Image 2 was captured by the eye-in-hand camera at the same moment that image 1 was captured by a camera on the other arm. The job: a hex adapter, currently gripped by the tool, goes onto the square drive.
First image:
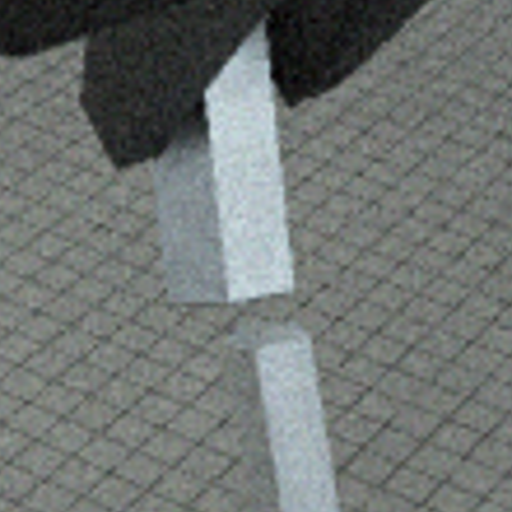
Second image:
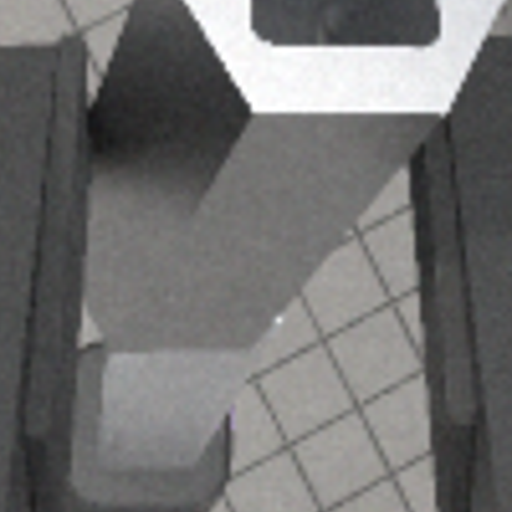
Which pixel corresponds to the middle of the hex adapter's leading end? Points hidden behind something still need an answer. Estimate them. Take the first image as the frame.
(232, 293)
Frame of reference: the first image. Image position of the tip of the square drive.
(265, 325)
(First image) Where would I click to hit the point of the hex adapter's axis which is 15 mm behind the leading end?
(214, 132)
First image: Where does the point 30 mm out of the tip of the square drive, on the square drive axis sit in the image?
(212, 6)
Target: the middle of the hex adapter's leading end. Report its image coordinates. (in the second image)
(178, 232)
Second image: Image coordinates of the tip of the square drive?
(225, 253)
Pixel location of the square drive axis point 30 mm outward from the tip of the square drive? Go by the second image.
(312, 63)
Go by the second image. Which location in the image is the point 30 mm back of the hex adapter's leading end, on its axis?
(303, 21)
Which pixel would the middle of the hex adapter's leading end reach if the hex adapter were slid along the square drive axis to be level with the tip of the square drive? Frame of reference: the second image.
(171, 251)
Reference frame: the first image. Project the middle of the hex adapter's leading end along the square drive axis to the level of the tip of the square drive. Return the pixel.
(239, 332)
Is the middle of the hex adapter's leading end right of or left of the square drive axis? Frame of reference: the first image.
Left
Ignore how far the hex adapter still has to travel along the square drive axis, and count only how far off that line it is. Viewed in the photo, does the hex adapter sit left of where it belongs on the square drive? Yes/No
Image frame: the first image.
Yes
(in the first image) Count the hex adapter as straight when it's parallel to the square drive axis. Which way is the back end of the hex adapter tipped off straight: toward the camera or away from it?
The back end is tipped away from the camera.
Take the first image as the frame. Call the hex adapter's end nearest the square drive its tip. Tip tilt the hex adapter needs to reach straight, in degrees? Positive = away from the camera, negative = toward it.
+2°
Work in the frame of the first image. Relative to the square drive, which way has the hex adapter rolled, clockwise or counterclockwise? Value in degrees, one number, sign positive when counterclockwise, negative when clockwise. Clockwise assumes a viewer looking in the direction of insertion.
2
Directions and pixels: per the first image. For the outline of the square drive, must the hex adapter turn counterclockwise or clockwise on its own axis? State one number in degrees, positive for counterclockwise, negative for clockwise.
-2
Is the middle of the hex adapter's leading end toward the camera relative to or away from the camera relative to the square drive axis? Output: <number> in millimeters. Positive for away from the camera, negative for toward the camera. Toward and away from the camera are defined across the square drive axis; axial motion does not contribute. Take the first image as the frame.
-1.1
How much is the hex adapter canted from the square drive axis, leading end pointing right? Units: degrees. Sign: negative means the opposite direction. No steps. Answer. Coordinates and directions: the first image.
-3
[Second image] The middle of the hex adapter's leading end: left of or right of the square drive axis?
Left
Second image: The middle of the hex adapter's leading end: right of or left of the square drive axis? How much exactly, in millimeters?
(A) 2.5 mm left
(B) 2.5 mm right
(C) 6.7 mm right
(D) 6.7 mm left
A
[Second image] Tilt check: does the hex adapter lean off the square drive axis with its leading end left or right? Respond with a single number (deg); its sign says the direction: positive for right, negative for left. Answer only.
-3
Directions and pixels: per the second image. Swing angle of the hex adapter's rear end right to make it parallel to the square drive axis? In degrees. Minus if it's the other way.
-3
